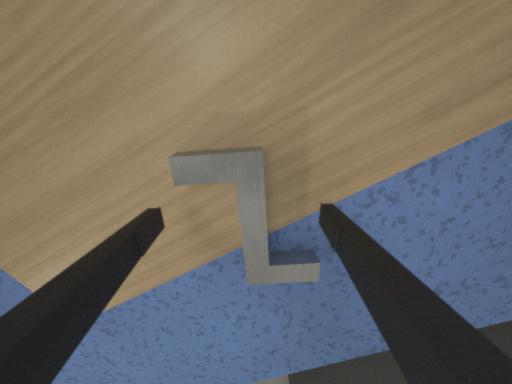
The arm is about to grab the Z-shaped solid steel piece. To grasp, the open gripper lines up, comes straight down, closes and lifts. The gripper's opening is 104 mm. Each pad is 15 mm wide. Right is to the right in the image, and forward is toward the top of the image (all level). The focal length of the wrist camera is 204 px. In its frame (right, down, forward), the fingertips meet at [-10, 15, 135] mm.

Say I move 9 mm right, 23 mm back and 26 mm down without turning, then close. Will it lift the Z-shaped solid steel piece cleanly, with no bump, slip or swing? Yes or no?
Yes
